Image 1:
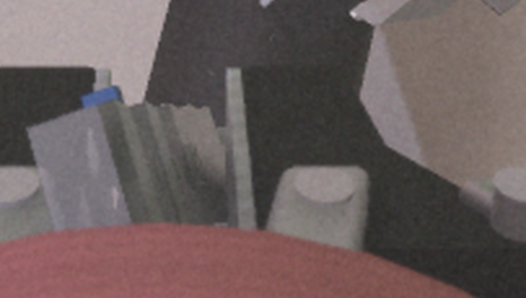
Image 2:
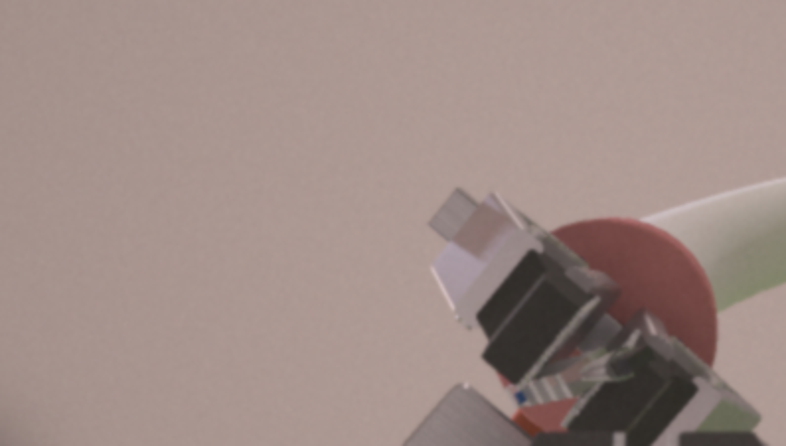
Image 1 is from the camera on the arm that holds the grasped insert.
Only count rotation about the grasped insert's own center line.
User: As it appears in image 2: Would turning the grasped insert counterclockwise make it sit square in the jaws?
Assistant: yes

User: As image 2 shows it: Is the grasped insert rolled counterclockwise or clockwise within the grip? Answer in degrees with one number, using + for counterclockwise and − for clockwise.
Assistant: -18.2

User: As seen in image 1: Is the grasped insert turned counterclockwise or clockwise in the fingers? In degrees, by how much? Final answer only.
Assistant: counterclockwise, 18.2 degrees

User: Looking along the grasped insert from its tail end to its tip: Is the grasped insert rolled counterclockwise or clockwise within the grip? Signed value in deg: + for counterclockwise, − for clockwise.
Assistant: 18.2

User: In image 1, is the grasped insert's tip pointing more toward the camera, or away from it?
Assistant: away
